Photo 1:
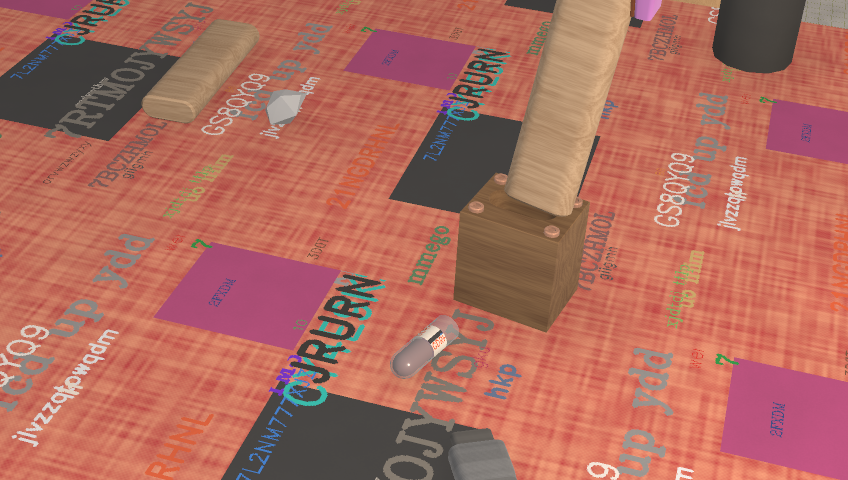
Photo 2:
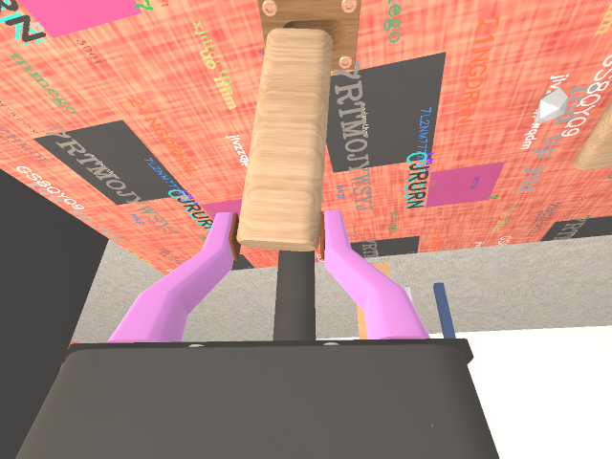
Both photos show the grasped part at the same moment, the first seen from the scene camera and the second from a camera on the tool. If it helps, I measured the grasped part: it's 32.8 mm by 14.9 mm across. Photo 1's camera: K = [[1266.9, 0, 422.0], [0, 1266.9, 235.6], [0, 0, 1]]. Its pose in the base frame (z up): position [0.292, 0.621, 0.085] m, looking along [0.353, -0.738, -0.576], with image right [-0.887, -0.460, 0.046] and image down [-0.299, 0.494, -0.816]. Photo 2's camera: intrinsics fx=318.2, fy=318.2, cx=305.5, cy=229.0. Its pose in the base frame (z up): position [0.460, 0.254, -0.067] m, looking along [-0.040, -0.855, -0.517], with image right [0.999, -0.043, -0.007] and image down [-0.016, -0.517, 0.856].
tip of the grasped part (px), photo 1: (537, 202)
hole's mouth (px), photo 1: (523, 204)
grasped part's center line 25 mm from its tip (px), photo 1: (551, 152)
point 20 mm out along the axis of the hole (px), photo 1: (527, 167)
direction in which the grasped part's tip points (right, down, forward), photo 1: [-0.22, 0.88, 0.42]
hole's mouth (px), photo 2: (313, 36)
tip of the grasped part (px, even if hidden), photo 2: (299, 40)
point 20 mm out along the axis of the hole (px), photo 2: (313, 59)
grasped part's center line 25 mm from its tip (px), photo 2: (295, 80)
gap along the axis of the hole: 3.5 mm
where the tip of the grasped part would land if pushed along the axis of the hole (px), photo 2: (300, 36)
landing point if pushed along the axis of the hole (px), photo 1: (536, 209)

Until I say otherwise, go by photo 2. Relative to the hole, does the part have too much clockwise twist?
Yes.

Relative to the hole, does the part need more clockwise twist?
No.

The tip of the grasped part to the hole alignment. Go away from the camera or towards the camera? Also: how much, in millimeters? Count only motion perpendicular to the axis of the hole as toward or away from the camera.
0.0 mm

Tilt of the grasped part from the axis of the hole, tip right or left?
right

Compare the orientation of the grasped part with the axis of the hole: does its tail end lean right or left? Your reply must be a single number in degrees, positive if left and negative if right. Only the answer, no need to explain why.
4

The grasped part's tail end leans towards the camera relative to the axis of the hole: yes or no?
no

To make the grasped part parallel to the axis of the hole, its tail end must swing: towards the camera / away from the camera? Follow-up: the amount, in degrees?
towards, 13°

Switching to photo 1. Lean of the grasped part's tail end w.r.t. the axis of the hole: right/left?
right

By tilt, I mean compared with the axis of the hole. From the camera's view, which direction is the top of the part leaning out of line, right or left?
Right
